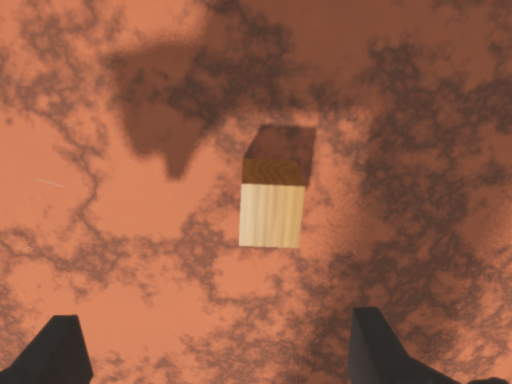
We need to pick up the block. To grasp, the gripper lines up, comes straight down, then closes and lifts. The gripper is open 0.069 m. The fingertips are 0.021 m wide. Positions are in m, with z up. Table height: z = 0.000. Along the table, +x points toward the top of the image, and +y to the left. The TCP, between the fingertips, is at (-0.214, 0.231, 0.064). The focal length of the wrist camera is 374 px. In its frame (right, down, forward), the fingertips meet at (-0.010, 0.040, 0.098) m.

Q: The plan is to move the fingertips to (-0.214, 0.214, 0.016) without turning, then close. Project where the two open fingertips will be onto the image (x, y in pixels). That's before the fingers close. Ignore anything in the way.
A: (183, 246) and (363, 241)

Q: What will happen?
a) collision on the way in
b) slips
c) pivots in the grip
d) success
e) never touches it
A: d

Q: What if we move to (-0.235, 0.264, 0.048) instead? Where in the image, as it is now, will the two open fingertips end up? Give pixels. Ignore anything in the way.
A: (14, 358) and (229, 352)

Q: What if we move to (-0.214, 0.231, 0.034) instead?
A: (122, 276) and (327, 271)

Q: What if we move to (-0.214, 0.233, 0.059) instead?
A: (86, 332) and (337, 325)

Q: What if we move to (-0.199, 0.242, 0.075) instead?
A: (8, 332) and (321, 324)

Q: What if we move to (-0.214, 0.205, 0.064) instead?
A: (187, 345) and (449, 338)

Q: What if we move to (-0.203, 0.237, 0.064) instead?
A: (55, 313) and (331, 306)
